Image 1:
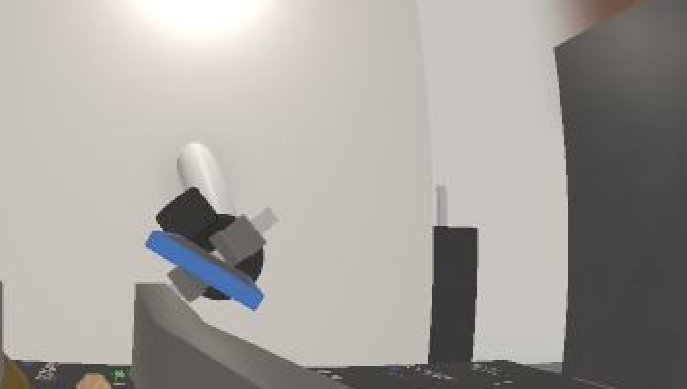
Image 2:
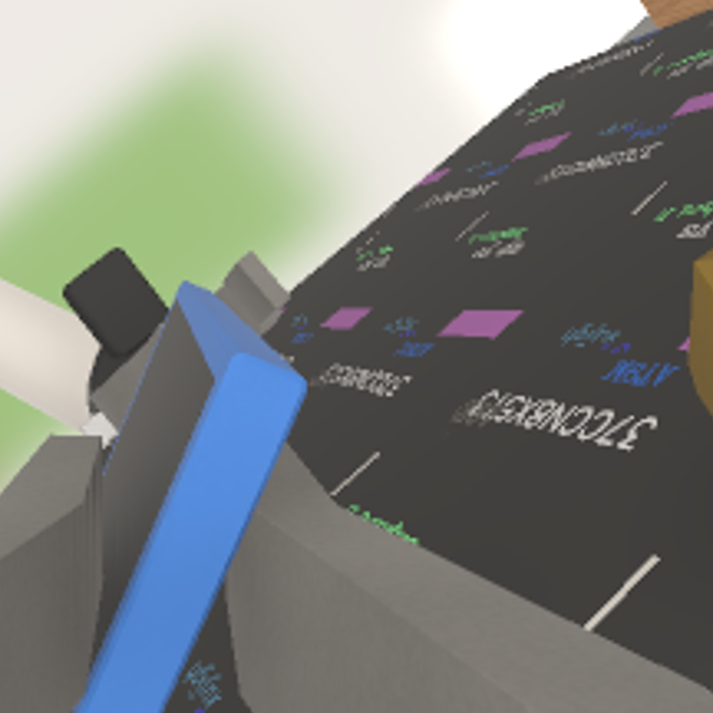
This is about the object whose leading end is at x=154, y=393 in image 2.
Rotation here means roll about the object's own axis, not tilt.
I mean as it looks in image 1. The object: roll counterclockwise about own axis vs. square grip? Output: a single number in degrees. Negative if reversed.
+22
